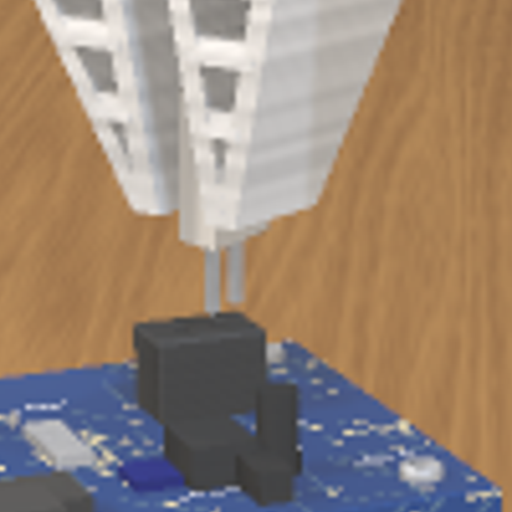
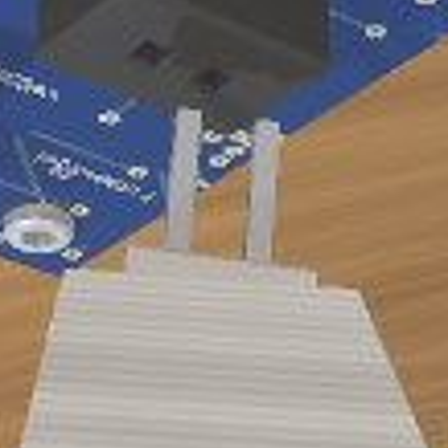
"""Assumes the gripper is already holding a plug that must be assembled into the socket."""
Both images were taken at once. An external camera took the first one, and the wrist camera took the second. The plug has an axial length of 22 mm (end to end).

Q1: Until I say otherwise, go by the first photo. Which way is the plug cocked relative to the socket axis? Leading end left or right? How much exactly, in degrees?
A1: 2.5° left
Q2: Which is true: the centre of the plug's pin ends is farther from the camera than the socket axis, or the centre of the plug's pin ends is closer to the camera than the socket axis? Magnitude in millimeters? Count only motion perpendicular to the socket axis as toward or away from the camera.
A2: 1 mm farther
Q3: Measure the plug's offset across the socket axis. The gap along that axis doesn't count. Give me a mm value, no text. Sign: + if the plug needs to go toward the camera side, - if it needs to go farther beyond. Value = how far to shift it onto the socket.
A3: 1
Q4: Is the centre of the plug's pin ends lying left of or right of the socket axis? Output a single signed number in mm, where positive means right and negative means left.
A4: 2
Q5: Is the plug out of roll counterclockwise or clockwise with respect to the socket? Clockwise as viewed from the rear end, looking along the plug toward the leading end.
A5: Counterclockwise
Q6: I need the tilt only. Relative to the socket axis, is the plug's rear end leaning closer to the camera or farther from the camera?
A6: Closer
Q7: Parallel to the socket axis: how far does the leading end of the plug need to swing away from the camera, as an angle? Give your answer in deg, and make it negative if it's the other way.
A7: -7.8
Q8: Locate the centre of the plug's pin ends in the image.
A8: (223, 306)
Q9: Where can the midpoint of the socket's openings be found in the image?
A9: (199, 325)
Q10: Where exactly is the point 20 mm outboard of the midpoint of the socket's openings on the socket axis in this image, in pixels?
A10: (190, 118)
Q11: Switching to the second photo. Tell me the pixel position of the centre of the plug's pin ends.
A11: (227, 119)
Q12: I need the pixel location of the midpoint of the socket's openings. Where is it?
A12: (183, 69)
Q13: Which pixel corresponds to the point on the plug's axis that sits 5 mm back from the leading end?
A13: (218, 224)
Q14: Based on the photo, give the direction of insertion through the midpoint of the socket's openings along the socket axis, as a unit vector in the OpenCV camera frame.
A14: [0.00, -0.80, 0.60]
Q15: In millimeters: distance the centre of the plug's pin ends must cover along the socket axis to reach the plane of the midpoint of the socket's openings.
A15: 2 mm
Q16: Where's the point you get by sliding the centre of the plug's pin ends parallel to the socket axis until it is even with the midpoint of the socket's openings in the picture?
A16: (227, 88)
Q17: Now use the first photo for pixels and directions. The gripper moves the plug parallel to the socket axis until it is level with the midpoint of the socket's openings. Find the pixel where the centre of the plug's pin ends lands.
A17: (223, 322)
